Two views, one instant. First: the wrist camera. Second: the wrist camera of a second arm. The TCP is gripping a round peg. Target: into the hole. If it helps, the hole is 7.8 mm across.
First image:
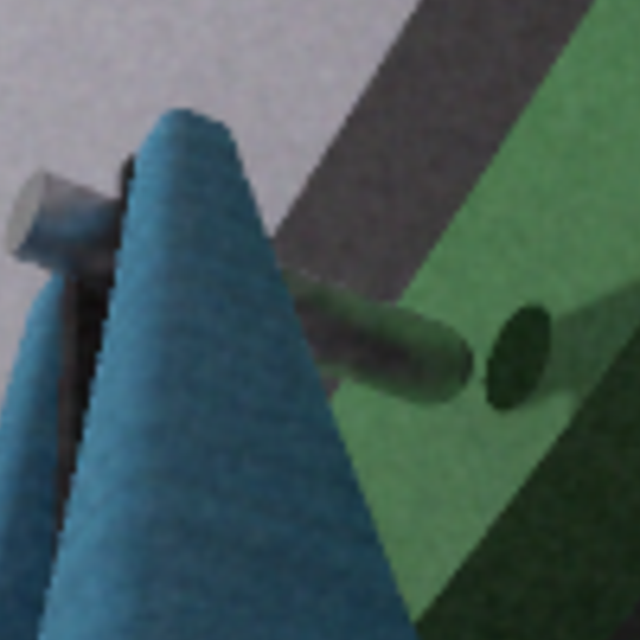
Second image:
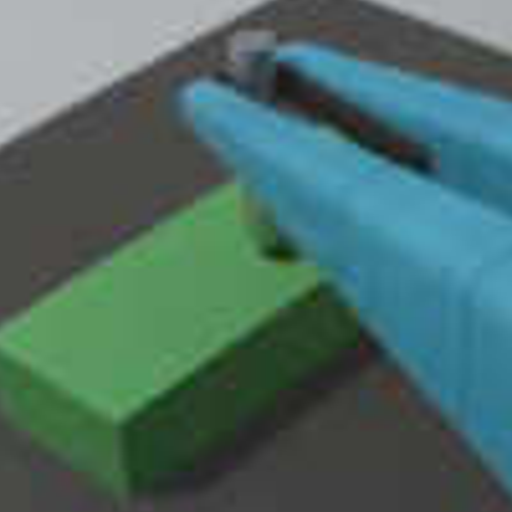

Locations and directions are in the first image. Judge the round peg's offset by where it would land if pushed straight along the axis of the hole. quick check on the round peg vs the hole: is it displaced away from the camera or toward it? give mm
away from the camera, 2 mm

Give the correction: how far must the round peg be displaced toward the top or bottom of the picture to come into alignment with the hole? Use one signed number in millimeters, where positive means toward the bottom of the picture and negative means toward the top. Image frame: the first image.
-2 mm

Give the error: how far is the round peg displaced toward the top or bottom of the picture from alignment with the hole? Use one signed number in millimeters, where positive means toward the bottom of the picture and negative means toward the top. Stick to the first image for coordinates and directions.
+2 mm
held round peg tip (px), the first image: (464,376)
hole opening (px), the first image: (517,357)
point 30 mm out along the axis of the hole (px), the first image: (118,208)
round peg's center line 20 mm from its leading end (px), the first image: (204,281)
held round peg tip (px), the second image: (267,242)
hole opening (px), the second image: (286,246)
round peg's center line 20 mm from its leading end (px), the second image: (258,122)
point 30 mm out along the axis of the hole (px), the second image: (274,65)
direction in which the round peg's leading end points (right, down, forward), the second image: [0.04, 0.71, 0.70]
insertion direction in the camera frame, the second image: [0.04, 0.71, 0.70]
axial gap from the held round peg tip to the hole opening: 2 mm
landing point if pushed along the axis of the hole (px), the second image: (268,254)
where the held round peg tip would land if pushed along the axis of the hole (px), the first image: (491,385)

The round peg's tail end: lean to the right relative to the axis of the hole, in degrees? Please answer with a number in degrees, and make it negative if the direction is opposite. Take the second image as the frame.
0.0

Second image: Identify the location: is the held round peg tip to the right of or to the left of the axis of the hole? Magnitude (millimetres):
3 mm left

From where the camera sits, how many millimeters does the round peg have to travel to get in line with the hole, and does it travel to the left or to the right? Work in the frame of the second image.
3 mm, to the right
